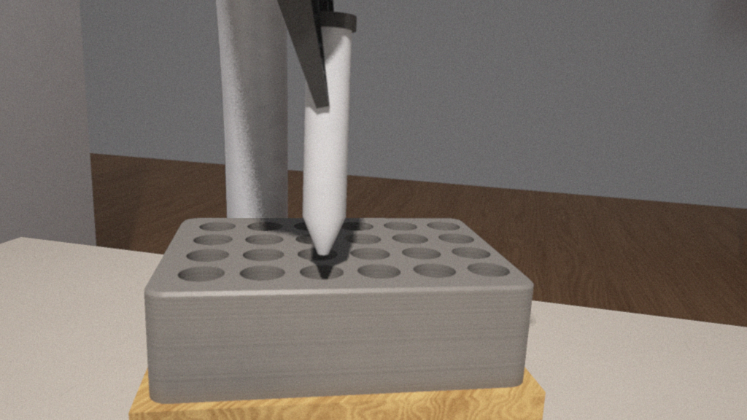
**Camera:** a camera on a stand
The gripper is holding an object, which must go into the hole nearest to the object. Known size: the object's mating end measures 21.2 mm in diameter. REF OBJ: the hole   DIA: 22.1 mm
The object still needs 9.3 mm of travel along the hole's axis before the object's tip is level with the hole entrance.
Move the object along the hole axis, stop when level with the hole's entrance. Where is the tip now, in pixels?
[322, 271]
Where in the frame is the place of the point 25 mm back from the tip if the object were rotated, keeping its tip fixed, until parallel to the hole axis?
[324, 205]
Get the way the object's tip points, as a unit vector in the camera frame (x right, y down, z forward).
[-0.04, 0.99, 0.16]
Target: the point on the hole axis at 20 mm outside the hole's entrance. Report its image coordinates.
[322, 233]
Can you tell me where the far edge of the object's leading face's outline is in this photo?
[323, 252]
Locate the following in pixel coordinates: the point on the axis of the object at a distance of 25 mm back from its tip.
[324, 204]
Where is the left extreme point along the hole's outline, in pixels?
[299, 271]
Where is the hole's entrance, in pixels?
[321, 271]
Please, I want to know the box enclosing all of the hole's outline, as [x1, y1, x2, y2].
[299, 264, 343, 279]
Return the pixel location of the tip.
[323, 253]
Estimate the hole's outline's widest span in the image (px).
44
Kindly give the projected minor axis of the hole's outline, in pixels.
15
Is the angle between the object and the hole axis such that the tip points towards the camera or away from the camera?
Towards
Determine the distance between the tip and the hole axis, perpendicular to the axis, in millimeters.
0.9
